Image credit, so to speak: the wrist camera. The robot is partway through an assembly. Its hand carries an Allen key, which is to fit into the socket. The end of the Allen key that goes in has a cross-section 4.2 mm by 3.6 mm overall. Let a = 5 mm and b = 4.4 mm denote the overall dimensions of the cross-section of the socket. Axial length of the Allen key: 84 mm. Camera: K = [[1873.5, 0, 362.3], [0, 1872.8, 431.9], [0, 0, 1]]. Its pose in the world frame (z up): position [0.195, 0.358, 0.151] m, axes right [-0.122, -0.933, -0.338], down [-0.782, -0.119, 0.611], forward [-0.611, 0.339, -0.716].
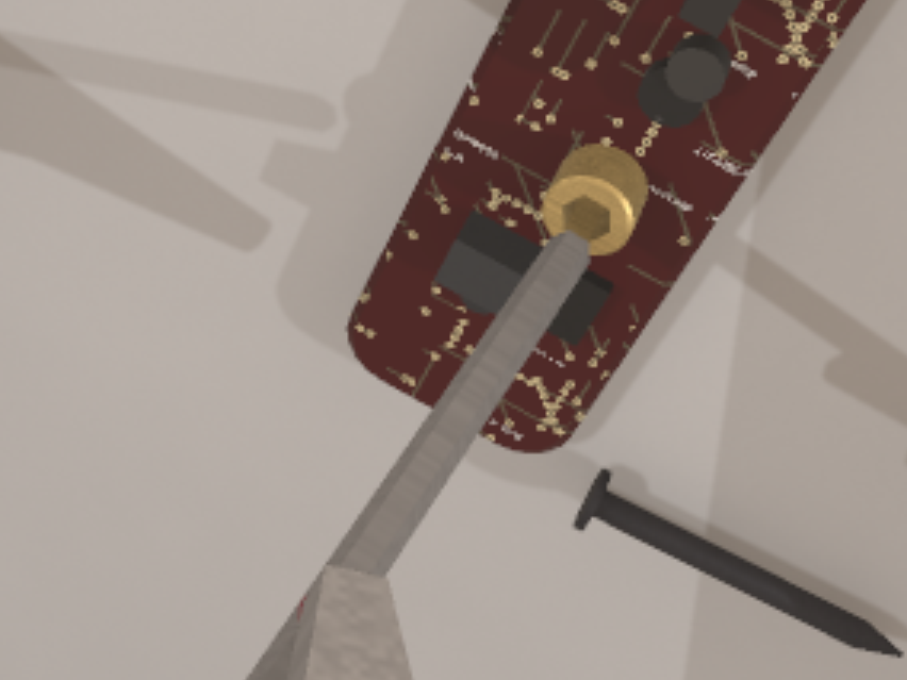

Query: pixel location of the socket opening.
[586, 218]
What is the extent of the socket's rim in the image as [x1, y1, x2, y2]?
[562, 196, 610, 241]
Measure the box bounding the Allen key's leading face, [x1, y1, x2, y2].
[552, 229, 590, 266]
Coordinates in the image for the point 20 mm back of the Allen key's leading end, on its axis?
[487, 374]
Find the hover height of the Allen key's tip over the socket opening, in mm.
2.4
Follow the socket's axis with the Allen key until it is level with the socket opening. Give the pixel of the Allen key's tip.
[578, 234]
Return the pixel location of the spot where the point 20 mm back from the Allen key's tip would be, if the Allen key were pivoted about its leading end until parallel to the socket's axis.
[509, 378]
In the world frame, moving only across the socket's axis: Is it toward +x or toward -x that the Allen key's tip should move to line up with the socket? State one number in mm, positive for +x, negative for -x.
1.7
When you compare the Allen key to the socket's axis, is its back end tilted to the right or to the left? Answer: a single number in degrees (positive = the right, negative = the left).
-5
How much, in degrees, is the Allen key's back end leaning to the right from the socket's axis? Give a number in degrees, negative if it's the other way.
-5
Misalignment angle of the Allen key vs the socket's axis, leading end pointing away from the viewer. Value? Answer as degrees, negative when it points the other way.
-2
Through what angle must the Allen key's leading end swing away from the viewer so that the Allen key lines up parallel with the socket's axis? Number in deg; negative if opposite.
2
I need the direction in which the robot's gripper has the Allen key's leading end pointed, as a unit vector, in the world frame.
[-0.01, -0.10, -1.00]
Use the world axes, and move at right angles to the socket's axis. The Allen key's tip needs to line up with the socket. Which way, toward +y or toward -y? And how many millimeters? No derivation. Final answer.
0.9 mm -y
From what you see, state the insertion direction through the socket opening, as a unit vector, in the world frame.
[0.00, 0.00, -1.00]
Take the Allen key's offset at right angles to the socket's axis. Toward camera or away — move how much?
1.9 mm toward the camera.
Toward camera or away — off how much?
1.9 mm away from the camera.
